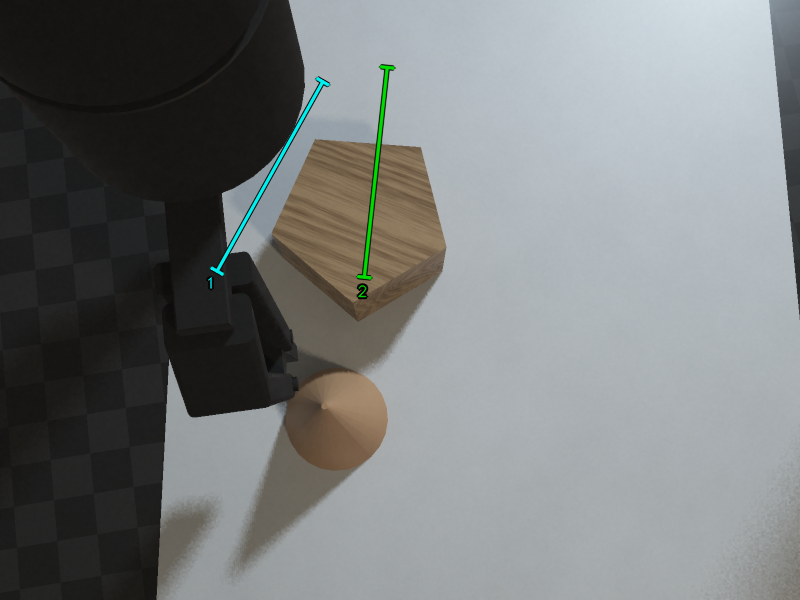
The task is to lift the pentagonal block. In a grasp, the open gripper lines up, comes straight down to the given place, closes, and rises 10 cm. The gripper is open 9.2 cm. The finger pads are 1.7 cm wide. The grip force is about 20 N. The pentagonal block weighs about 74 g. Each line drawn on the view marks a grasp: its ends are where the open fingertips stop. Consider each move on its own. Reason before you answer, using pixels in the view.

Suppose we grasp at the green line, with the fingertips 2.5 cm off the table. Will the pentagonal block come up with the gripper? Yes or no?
Open fingertips: (364, 277) and (387, 67)
Way in: a finger hits the pentagonal block at (384, 270).
Answer: No

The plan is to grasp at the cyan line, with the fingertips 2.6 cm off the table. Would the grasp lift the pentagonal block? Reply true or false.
Open fingertips: (217, 271) and (322, 81)
Way in: clear.
Between the pads: nothing. They close 0.5 cm to the side of it.
Answer: false
